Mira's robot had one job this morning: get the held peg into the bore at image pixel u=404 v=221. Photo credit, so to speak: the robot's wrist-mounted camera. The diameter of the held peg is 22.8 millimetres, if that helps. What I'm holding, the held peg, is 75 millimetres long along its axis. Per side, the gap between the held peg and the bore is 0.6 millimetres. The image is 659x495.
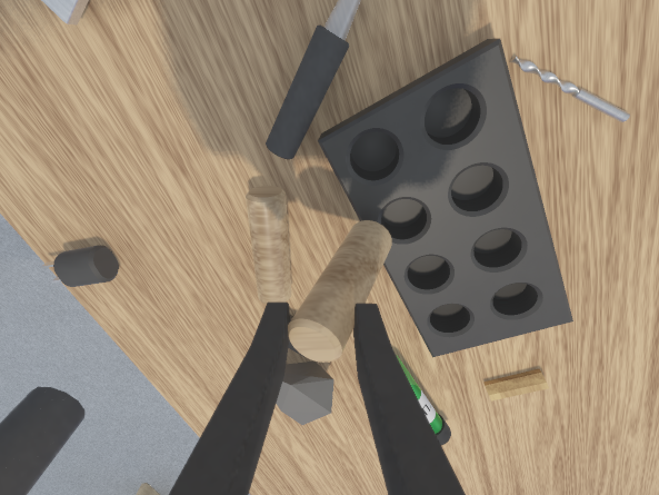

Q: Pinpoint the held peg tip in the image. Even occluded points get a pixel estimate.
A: (371, 237)
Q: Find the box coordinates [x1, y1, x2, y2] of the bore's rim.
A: [381, 200, 427, 241]
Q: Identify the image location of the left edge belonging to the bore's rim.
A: (381, 224)
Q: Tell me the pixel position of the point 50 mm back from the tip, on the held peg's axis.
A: (336, 300)
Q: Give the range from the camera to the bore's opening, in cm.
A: 18.9 cm
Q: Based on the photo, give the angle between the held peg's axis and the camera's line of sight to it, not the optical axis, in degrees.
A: 37 degrees
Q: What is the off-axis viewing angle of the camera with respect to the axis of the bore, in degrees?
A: 26 degrees
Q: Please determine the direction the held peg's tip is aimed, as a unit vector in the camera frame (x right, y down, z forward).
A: [0.42, -0.58, 0.70]
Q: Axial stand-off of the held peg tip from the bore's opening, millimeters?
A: 9.3 mm
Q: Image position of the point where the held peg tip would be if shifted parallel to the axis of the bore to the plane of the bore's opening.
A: (371, 229)
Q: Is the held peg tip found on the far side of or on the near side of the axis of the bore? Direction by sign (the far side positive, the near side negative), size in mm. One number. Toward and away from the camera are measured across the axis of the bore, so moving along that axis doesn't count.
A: +2.0
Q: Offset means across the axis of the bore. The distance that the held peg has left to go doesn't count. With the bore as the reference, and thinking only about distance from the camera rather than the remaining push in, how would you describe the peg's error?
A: Further from the camera than the target
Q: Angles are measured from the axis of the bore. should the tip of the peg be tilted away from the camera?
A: yes
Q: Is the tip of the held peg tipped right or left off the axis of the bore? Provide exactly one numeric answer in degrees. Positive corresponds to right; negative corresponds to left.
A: +18
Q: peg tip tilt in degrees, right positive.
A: 18
